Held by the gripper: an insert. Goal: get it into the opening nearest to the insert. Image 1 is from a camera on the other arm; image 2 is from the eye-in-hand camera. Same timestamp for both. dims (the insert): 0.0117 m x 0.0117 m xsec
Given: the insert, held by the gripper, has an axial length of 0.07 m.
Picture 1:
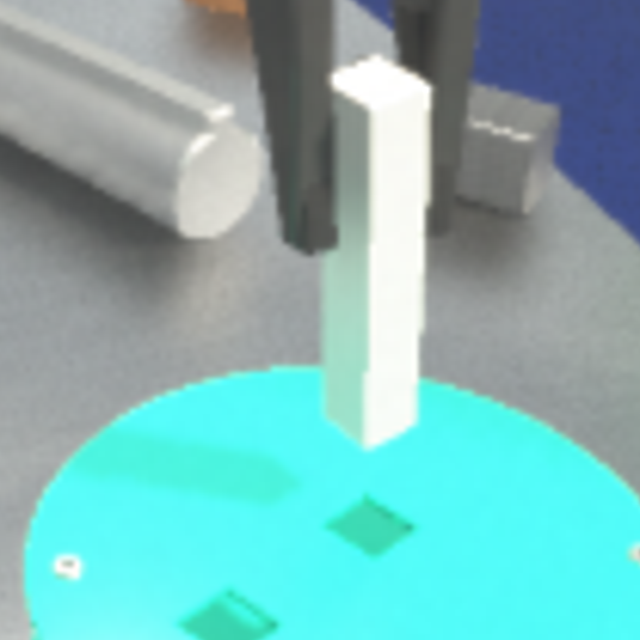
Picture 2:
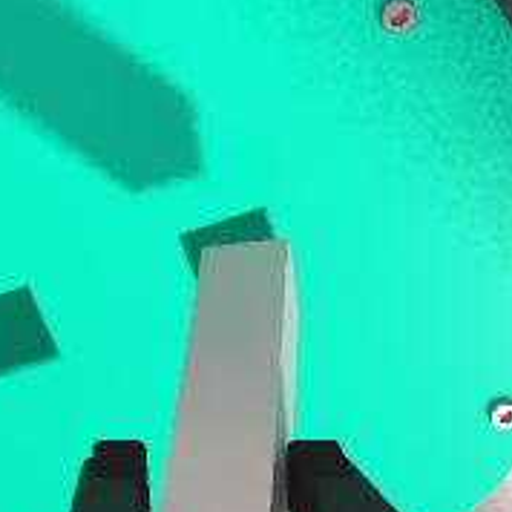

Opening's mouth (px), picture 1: (369, 524)
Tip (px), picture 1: (368, 421)
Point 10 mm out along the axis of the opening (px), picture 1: (375, 483)
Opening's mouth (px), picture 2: (233, 260)
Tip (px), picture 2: (251, 278)
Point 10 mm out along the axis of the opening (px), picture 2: (237, 291)
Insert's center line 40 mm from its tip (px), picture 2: (232, 448)
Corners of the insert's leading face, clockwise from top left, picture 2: (202, 246), (288, 236), (298, 311), (215, 319)
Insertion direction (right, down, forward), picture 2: [0.06, -0.54, 0.84]
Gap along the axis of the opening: 19 mm
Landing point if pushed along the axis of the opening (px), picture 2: (243, 220)
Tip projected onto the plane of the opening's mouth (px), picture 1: (357, 501)
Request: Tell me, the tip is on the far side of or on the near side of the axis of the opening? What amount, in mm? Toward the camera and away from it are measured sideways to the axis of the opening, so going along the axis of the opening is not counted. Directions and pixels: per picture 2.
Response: Near side, 6 mm
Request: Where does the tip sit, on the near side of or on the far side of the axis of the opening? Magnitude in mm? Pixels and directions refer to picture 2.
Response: Near side, 6 mm
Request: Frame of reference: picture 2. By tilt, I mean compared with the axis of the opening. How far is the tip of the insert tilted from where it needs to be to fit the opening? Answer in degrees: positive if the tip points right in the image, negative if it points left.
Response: +6°
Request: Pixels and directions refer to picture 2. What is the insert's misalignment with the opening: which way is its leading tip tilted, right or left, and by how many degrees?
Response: Right, 6 degrees
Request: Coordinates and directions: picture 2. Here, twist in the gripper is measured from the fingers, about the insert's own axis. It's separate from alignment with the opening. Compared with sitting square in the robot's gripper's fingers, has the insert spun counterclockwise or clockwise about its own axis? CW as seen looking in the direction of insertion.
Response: Counterclockwise
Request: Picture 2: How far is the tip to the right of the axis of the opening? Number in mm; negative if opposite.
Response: 2
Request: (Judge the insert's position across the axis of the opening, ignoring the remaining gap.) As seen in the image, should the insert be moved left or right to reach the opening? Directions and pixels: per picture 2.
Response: Left
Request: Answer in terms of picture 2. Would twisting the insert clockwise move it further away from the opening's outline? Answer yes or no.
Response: Yes
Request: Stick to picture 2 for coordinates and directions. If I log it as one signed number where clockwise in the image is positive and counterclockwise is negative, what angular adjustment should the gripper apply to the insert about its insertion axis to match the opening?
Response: -10°
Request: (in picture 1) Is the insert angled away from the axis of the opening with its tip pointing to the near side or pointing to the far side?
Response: Far side
